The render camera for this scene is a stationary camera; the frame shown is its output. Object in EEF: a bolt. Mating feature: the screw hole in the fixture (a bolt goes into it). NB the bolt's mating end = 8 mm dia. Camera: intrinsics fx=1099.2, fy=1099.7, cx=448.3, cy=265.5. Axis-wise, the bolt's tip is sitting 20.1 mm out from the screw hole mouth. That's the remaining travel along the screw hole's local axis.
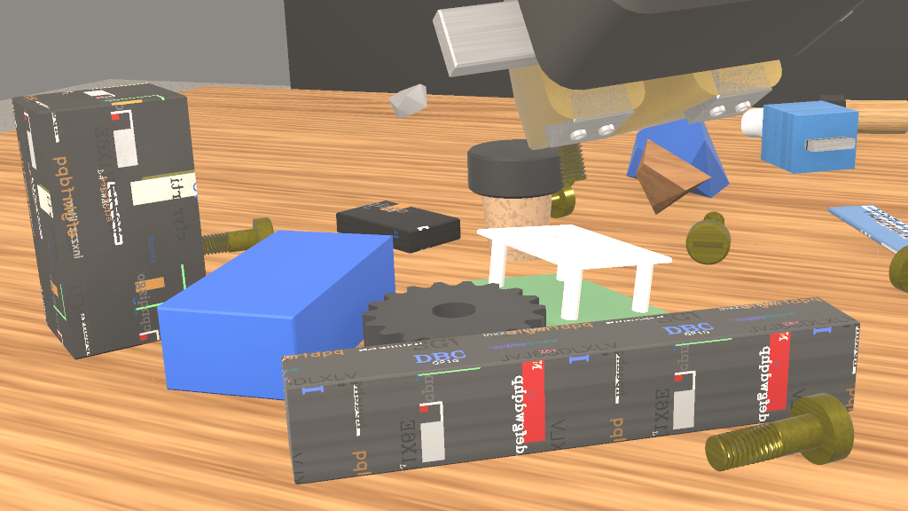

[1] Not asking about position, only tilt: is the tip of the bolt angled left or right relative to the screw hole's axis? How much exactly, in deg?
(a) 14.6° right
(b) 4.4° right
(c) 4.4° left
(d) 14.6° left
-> a
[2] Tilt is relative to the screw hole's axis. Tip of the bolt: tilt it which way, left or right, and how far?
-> 14.6° to the left
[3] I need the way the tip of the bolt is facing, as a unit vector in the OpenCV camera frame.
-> [0.17, 0.97, 0.15]
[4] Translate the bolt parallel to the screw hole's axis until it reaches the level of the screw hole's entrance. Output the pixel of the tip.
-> (567, 244)
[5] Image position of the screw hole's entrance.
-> (566, 238)
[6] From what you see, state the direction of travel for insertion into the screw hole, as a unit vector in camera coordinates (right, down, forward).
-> [-0.08, 0.97, 0.23]
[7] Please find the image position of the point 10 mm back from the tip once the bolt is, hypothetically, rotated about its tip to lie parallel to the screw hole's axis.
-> (578, 148)
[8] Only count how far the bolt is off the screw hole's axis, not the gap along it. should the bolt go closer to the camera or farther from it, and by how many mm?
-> farther from the camera, 9.4 mm
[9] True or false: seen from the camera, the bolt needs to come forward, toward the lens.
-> False
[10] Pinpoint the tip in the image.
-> (574, 180)
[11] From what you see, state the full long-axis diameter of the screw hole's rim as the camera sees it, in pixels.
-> 26
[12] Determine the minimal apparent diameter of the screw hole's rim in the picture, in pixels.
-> 5
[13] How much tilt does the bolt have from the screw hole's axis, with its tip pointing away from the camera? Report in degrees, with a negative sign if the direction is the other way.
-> -2.7
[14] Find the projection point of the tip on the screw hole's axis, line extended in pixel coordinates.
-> (573, 176)
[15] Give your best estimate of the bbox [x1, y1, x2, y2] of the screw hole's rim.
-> [553, 235, 579, 241]
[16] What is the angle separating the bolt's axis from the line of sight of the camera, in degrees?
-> 84.5
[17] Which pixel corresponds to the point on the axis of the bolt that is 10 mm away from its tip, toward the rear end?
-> (569, 148)
